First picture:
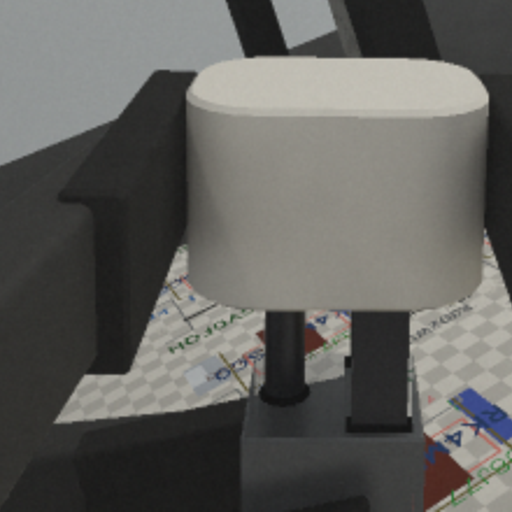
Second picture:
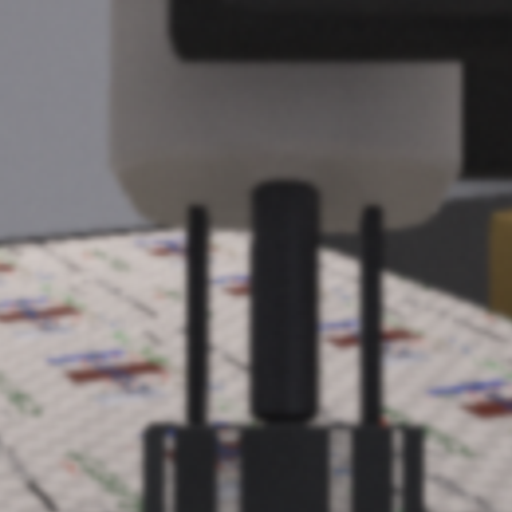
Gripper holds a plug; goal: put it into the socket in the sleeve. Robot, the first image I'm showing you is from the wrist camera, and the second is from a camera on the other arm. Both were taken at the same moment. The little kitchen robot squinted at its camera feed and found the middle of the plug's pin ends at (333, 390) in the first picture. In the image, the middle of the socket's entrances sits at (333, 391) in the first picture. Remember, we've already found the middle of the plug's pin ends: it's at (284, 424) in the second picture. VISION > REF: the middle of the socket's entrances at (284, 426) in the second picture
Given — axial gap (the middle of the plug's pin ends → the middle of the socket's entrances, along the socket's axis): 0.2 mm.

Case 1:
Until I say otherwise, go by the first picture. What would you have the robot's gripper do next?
It's lined up and straight, so slide it straight in.
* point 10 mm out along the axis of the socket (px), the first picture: (335, 312)
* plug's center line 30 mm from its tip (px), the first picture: (337, 147)
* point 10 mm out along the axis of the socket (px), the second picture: (284, 284)
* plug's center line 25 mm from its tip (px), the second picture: (285, 72)
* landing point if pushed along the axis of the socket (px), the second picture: (284, 426)
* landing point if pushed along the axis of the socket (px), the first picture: (333, 391)
